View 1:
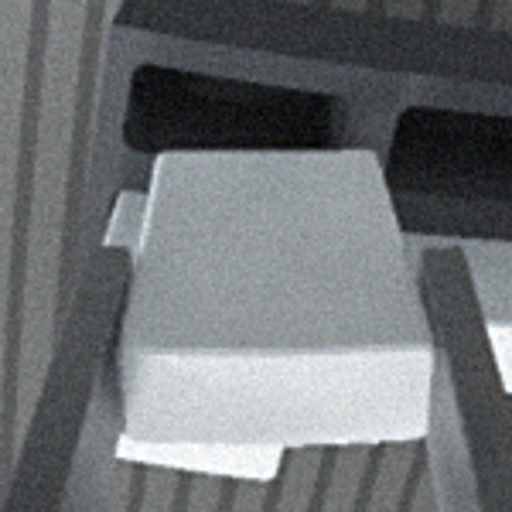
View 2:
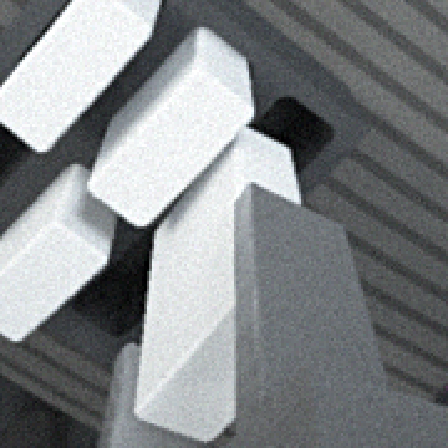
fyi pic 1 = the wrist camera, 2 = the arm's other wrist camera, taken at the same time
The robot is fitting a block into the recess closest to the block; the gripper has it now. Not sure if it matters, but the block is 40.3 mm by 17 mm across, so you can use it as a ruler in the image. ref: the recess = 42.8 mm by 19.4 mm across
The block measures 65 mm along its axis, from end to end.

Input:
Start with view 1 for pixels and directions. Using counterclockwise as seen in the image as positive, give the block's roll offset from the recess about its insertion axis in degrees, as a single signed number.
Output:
10
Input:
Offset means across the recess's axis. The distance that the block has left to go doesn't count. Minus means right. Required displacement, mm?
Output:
6.8 mm
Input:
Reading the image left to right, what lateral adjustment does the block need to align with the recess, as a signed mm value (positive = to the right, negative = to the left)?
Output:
-6.8 mm
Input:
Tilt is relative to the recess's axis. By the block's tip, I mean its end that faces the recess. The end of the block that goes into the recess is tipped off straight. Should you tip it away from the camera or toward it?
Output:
toward
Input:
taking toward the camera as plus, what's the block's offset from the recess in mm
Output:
-7.8 mm
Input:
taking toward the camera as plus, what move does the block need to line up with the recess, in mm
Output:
+7.8 mm
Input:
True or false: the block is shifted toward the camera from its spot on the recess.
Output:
False
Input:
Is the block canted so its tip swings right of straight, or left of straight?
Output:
Left
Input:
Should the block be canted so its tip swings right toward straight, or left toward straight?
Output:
Right
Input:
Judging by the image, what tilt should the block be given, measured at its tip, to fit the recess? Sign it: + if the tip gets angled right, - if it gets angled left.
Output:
2°
